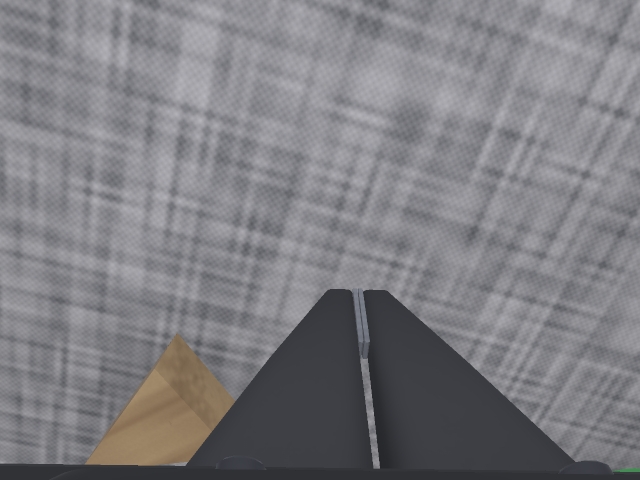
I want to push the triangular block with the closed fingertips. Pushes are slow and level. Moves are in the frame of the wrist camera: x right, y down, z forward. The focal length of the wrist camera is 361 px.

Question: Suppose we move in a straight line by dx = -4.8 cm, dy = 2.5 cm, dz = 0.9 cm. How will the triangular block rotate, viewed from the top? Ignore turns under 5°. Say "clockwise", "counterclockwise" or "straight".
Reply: counterclockwise
